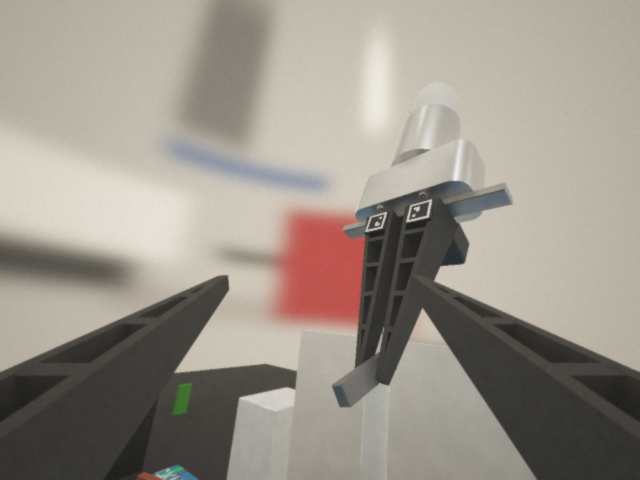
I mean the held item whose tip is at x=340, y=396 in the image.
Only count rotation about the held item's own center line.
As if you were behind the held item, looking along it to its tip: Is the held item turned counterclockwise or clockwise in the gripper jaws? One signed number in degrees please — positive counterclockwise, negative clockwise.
-16

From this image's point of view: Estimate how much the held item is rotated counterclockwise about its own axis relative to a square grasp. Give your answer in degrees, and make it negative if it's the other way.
+16

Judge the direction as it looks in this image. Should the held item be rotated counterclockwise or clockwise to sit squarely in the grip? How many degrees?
16° clockwise
